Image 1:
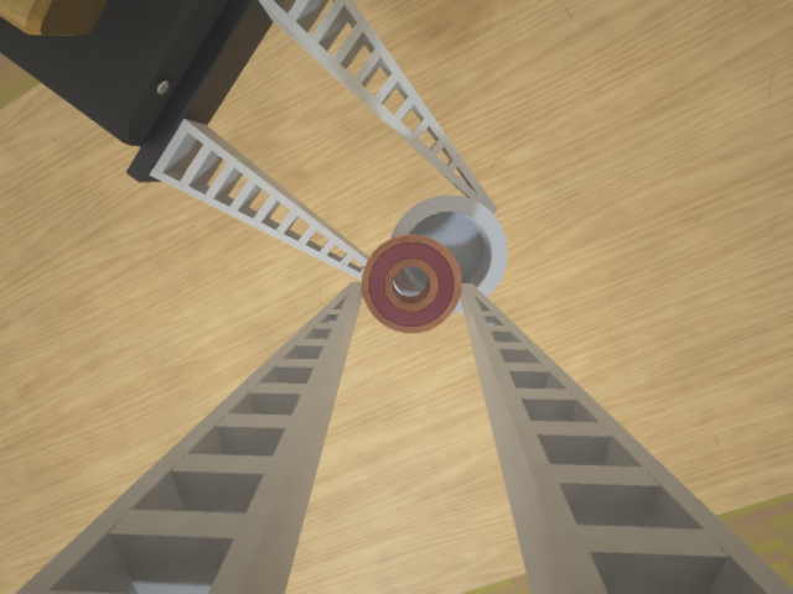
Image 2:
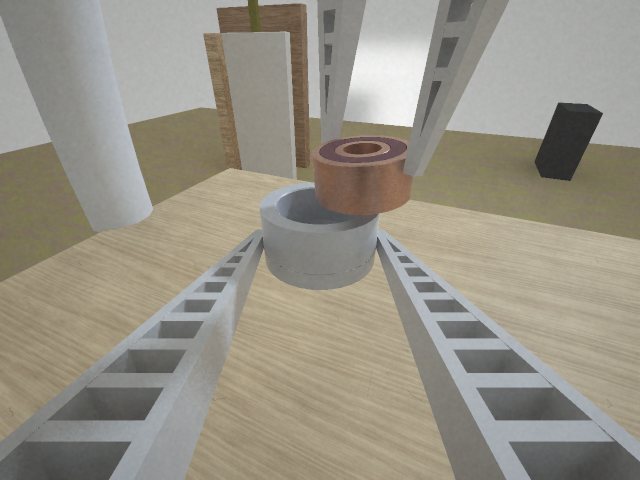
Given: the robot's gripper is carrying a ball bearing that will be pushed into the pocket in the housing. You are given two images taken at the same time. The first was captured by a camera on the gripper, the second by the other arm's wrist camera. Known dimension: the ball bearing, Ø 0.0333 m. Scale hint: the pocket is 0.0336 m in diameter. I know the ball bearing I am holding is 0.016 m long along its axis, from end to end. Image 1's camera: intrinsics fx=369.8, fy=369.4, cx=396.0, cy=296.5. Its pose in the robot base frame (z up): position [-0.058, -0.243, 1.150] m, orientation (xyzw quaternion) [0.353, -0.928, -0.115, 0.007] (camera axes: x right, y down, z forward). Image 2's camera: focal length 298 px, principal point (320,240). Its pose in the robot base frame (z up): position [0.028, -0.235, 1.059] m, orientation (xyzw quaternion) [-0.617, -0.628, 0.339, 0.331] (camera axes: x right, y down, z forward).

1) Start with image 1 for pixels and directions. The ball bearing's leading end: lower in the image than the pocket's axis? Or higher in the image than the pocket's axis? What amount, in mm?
Lower, 8 mm
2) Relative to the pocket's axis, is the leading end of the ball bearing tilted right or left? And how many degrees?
Left, 1.9°
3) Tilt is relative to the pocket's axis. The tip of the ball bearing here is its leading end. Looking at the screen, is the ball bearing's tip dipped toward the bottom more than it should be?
Yes
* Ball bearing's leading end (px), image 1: (410,279)
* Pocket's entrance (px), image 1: (447,256)
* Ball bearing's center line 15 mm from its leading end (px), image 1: (411,285)
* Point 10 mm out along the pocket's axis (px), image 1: (449,260)
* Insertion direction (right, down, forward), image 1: [0.04, -0.25, 0.97]
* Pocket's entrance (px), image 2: (320,203)
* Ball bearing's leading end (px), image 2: (362,192)
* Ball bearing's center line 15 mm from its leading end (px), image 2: (362,150)
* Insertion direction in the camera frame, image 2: [0.00, 0.86, 0.52]
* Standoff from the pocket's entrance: 7 mm
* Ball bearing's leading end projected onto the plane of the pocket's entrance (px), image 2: (361,209)
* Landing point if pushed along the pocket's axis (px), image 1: (410,276)
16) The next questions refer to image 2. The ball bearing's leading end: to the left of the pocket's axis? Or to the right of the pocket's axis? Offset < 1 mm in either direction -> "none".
Right
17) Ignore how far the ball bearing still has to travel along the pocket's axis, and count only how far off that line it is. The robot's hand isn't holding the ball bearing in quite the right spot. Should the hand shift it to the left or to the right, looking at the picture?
It should shift it to the left.
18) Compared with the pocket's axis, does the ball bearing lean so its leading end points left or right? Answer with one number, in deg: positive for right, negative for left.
4.7
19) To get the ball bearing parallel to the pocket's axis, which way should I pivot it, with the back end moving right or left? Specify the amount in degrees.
Right, 4.7°
